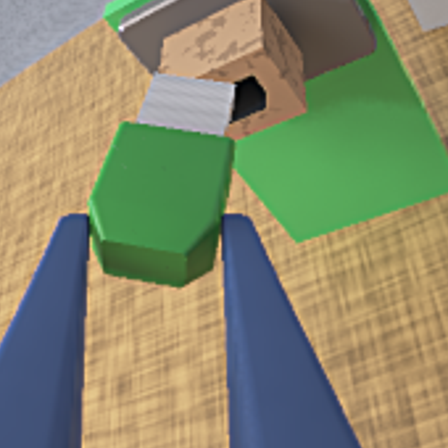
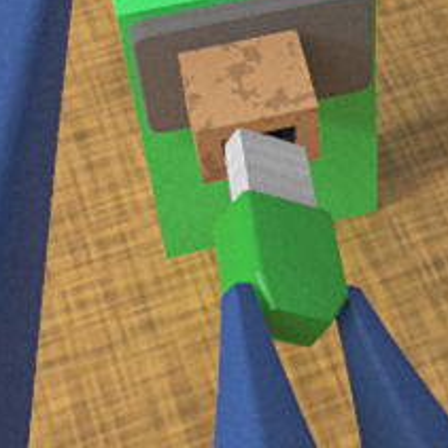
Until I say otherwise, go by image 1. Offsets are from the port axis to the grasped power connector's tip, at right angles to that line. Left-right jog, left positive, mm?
-8 mm
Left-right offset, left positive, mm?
8 mm
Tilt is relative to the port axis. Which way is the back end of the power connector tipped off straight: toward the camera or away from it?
The back end is tipped toward the camera.
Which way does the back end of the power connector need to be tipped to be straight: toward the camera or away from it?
The back end needs to be tipped away from the camera.
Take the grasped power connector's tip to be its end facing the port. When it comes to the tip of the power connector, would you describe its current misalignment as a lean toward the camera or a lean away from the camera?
Away
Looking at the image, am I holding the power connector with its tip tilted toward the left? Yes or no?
No
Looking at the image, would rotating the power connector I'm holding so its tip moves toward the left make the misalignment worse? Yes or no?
No
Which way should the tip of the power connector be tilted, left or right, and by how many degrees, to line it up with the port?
Left, 7 degrees
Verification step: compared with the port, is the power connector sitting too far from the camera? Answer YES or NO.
NO
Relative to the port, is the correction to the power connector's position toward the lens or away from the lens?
Away from the lens
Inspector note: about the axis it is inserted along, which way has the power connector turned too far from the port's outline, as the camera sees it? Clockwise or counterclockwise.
clockwise
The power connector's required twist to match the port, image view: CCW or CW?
CCW
